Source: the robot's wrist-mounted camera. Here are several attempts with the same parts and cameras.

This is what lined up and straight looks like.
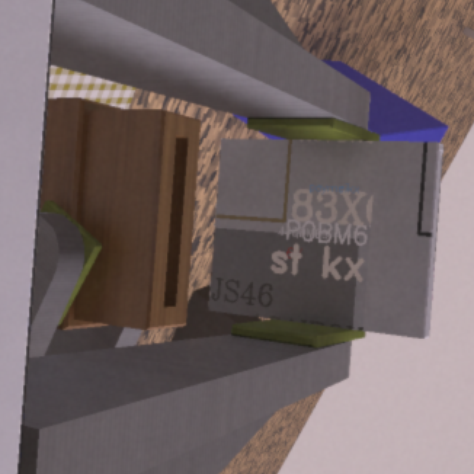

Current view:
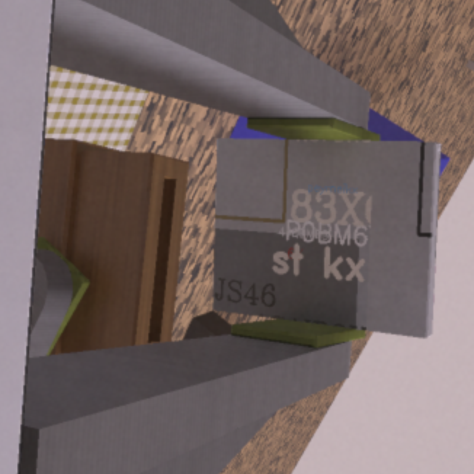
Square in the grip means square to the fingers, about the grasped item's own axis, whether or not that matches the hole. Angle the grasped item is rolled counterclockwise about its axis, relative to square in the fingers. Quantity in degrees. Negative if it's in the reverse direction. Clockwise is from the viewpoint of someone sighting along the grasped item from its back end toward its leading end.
5
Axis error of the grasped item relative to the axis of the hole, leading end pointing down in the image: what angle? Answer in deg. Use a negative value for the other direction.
0
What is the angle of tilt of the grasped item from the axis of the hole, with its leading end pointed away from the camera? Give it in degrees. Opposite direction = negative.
0
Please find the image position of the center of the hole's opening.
(162, 259)
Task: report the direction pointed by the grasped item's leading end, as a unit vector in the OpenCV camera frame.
[-0.90, -0.07, 0.44]

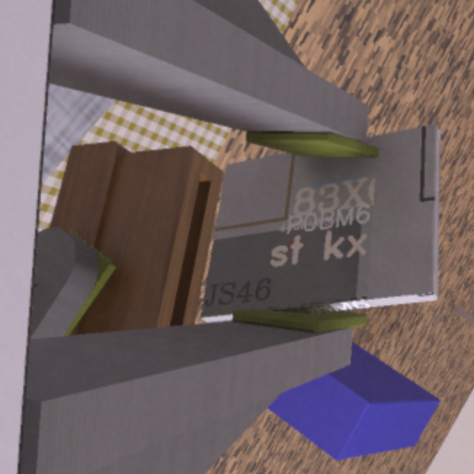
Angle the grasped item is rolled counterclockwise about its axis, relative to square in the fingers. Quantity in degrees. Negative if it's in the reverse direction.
-26
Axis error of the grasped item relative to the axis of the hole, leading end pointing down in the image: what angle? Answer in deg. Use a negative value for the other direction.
5
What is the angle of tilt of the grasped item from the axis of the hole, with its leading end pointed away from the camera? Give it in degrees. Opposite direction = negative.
-3
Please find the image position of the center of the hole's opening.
(191, 252)
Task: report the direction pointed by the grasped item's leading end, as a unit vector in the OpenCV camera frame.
[-0.91, 0.13, 0.39]

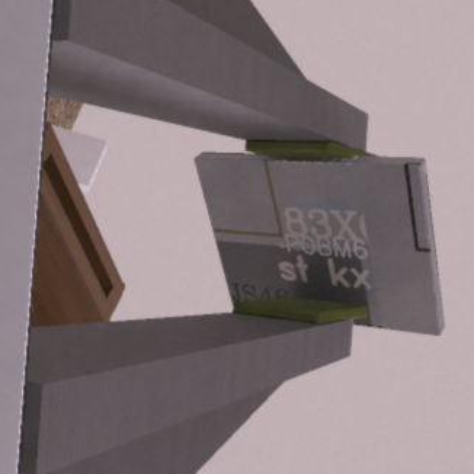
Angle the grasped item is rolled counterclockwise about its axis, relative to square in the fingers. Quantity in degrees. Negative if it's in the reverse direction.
30
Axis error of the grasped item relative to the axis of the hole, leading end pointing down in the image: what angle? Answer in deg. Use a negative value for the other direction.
-6
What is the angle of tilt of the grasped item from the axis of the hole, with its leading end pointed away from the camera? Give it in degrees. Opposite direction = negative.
14
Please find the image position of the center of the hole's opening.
(80, 230)
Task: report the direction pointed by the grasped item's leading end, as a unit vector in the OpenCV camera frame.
[-0.90, -0.07, 0.44]

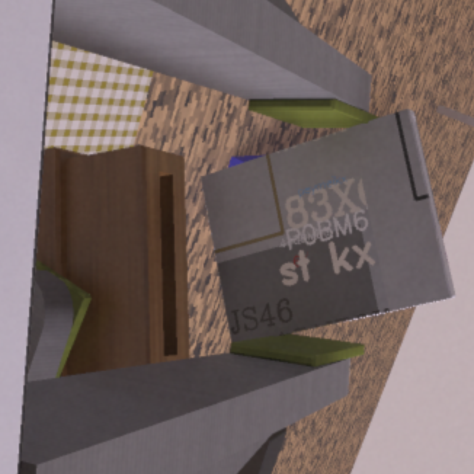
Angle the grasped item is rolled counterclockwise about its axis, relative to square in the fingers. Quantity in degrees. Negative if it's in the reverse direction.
0
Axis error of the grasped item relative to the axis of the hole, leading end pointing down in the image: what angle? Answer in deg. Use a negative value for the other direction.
8
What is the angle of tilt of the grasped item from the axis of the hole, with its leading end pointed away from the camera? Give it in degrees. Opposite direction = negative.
-1
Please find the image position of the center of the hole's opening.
(168, 262)
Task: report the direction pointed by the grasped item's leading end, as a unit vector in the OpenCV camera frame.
[-0.88, 0.24, 0.40]

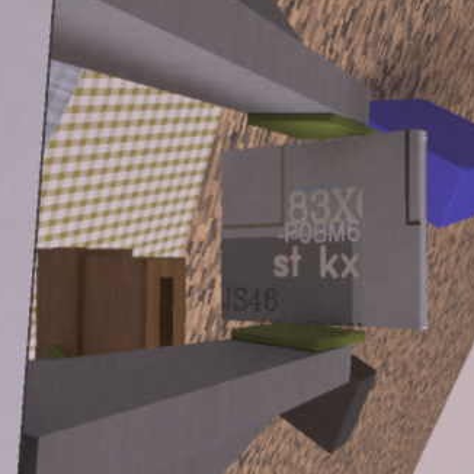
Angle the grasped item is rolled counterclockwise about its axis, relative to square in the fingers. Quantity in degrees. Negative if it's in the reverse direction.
0
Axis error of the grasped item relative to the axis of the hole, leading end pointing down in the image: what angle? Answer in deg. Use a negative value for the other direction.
0
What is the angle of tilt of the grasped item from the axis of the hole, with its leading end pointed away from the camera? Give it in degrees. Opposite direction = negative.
1
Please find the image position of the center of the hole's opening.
(165, 358)
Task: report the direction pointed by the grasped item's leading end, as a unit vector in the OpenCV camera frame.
[-0.83, 0.03, 0.56]
